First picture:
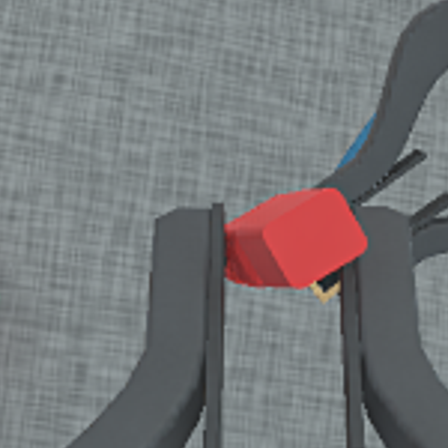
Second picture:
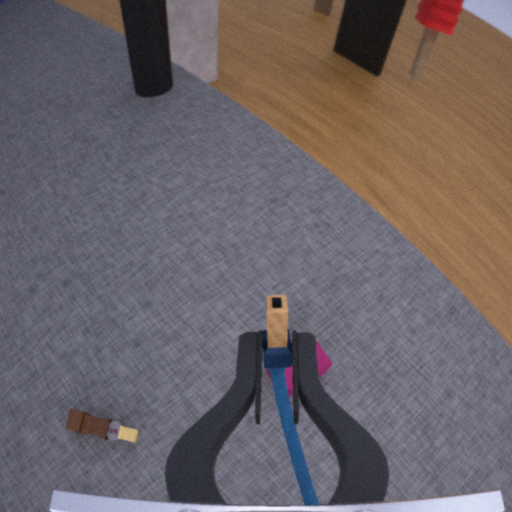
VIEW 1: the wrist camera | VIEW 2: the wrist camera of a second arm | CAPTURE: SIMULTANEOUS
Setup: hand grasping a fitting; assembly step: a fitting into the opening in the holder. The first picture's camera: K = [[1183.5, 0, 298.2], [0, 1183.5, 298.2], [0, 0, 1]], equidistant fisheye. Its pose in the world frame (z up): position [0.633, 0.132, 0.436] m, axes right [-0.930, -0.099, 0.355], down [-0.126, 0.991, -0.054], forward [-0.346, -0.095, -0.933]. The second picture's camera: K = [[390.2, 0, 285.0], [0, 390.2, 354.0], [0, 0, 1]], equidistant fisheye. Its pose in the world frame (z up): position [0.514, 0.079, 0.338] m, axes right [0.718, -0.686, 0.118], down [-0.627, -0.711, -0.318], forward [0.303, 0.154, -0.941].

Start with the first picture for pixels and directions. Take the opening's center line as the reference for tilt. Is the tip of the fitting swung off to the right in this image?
No.
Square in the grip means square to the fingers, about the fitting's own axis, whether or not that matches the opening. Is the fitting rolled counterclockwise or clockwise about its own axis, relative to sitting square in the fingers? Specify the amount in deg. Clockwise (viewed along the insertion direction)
30 deg counterclockwise
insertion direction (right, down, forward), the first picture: [-0.10, -0.27, 0.96]
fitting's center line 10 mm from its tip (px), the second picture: (428, 39)
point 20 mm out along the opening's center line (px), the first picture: (345, 310)
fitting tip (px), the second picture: (414, 79)
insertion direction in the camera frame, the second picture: [-0.02, 0.67, 0.74]
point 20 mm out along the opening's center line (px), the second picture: (276, 242)
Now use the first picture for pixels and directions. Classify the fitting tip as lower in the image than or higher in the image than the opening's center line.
higher
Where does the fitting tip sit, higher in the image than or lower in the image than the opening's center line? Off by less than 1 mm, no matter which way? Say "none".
higher
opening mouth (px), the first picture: (329, 279)
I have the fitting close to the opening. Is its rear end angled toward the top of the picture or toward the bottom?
Top
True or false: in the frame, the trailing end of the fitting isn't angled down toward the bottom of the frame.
True
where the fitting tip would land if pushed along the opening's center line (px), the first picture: (221, 159)
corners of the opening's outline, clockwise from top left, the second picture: (271, 297), (281, 297), (282, 307), (272, 308)
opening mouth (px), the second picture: (276, 302)
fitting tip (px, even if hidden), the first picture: (240, 239)
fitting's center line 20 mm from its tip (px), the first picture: (273, 239)
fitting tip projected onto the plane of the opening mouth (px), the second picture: (375, 297)
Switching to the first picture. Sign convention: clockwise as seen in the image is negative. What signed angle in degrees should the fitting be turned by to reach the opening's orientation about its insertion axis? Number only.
10
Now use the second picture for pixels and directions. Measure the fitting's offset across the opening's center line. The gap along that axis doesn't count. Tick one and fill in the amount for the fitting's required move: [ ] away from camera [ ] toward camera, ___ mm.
Toward camera, 7.8 mm
